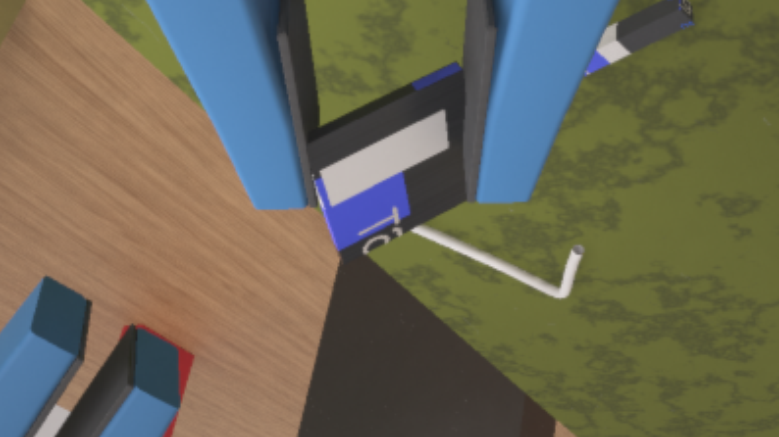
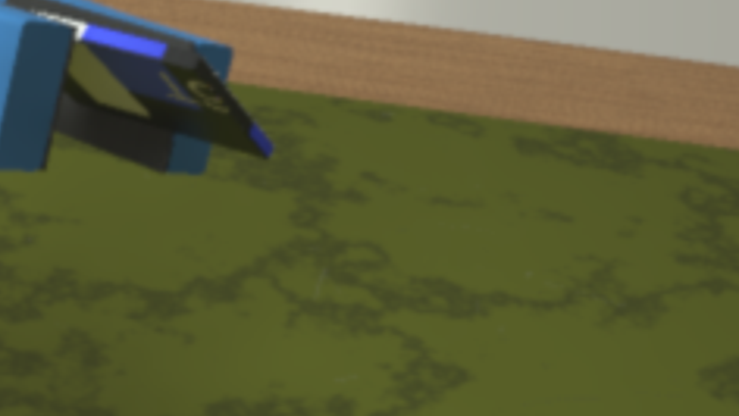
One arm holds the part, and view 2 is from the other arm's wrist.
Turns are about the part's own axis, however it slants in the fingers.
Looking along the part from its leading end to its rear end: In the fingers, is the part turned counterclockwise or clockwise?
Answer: Clockwise

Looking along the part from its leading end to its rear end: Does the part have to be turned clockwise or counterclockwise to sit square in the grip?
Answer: Counterclockwise

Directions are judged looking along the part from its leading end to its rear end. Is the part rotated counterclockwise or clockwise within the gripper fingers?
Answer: Clockwise

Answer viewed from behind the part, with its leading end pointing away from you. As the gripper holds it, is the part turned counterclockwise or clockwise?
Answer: Counterclockwise
